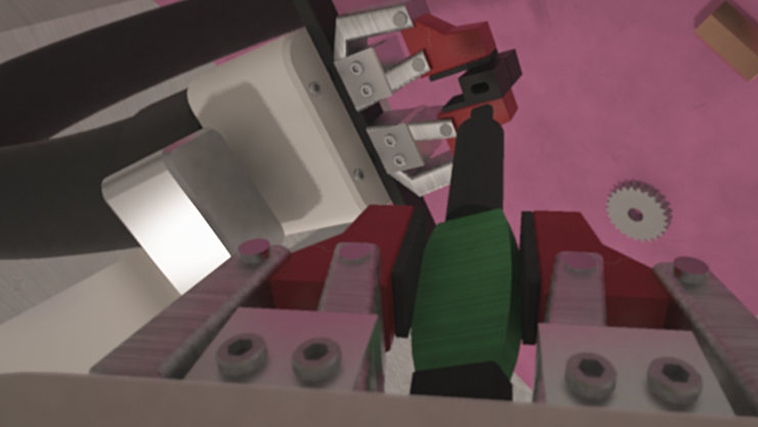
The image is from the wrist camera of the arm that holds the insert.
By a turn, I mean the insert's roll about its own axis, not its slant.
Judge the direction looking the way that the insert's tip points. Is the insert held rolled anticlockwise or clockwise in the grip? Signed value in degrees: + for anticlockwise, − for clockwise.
21.6
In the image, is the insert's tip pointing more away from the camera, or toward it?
away
